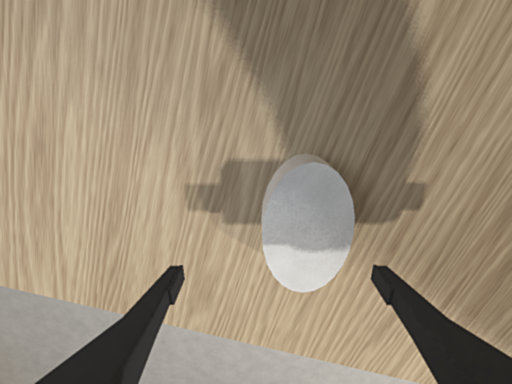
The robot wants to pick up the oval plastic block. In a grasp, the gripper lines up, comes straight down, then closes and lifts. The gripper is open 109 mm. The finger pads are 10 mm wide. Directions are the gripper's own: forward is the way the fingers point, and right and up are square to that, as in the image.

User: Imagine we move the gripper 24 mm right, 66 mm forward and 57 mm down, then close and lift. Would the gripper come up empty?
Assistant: Yes.

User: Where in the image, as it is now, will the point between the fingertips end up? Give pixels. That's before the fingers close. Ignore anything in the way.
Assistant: [297, 276]

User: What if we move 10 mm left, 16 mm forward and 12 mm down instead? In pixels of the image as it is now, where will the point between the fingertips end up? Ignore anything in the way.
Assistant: [260, 271]

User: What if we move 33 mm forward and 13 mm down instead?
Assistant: [273, 256]
